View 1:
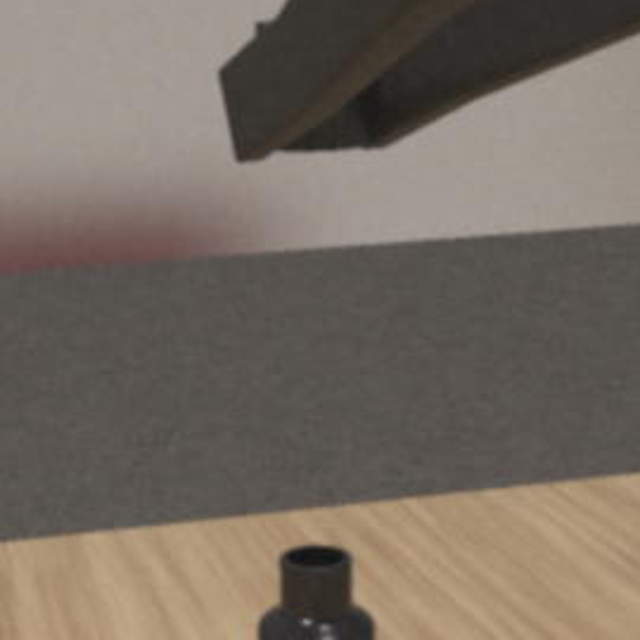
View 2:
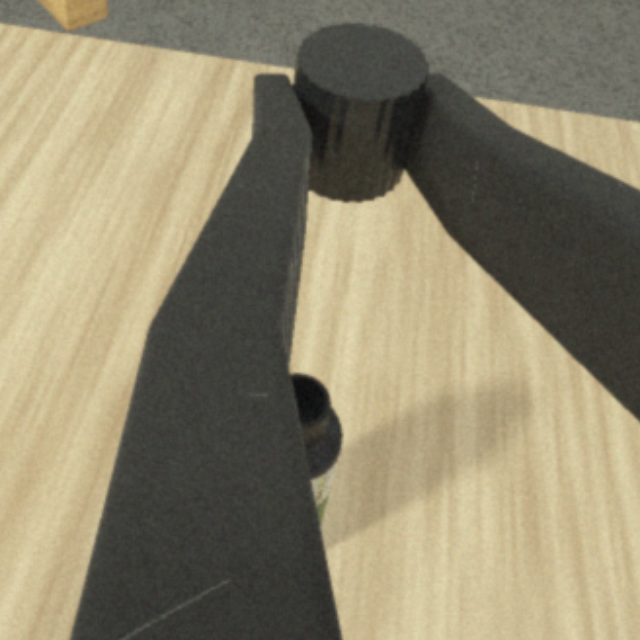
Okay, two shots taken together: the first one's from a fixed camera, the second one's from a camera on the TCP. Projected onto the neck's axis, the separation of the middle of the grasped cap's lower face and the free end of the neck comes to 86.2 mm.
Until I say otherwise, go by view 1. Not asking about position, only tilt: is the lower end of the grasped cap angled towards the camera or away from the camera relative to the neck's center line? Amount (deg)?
0°
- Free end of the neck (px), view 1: (315, 556)
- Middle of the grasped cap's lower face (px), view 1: (313, 145)
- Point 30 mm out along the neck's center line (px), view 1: (314, 422)
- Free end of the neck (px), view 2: (300, 399)
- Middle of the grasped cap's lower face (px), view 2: (344, 160)
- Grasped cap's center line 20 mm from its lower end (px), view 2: (359, 74)
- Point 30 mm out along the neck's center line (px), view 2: (312, 332)
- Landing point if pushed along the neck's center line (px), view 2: (301, 401)
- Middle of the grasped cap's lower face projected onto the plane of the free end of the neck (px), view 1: (317, 557)
